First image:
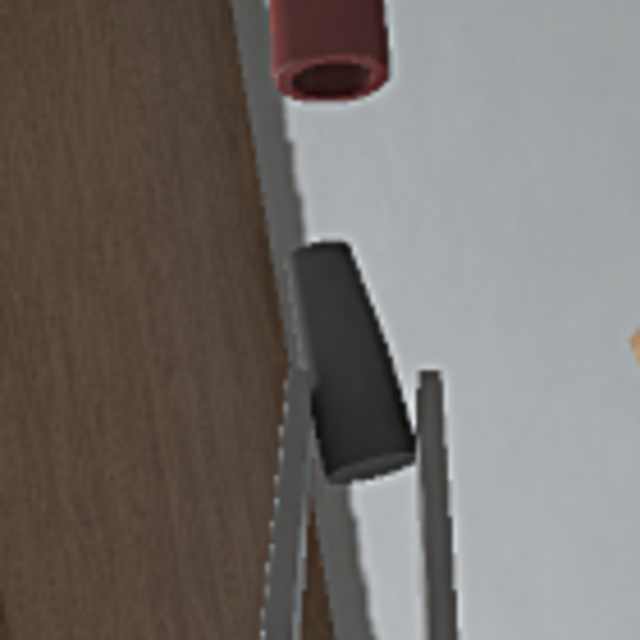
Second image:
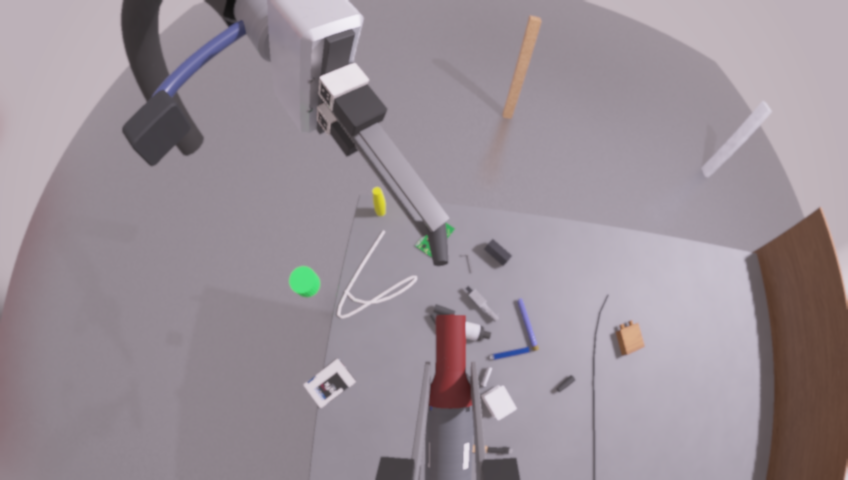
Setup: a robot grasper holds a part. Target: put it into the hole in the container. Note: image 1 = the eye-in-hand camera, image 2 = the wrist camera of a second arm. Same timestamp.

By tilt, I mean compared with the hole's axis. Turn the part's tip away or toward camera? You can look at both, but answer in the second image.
away
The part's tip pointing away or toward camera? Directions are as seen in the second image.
toward
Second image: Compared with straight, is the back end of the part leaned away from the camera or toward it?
Away from the camera
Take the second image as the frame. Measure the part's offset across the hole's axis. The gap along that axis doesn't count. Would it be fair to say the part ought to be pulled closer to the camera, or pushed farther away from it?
pushed
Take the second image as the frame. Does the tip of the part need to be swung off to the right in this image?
No.
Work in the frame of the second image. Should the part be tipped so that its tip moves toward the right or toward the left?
Its tip should move toward the left.
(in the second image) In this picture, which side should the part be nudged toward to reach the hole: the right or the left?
It should be nudged toward the right.
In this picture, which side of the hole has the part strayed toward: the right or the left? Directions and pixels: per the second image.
It has strayed toward the left.
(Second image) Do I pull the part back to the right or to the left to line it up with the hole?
right
